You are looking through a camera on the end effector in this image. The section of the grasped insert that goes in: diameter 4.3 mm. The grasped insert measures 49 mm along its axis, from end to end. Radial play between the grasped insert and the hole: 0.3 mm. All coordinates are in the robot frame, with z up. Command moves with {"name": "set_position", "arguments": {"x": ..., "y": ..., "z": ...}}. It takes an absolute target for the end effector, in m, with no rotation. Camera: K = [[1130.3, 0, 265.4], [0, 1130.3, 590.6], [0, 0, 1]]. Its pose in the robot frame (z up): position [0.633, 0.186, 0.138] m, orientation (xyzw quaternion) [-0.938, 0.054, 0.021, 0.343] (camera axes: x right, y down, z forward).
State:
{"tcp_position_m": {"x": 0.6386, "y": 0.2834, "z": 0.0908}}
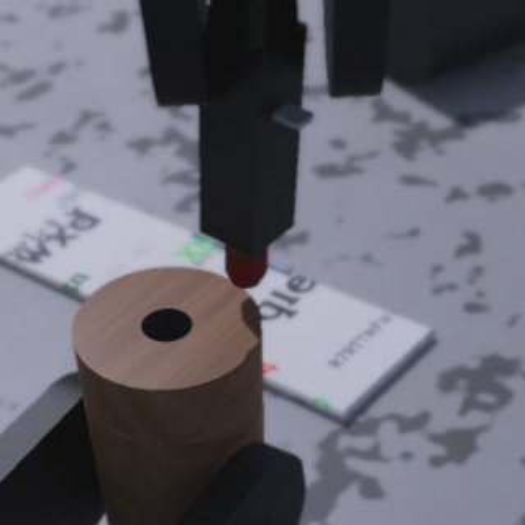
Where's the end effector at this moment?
{"x": 0.6386, "y": 0.2834, "z": 0.0908}
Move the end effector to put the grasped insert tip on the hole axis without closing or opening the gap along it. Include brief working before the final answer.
Now at {"x": 0.6386, "y": 0.2834, "z": 0.0908}
Move by {"x": -0.0083, "y": -0.0041, "z": 0.0003}
x: 0.6386 - 0.0083 = 0.6303
y: 0.2834 - 0.0041 = 0.2793
z: 0.0908 + 0.0003 = 0.0911
Answer: {"name": "set_position", "arguments": {"x": 0.6303, "y": 0.2793, "z": 0.0911}}
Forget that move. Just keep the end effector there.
{"name": "set_position", "arguments": {"x": 0.6386, "y": 0.2834, "z": 0.0908}}
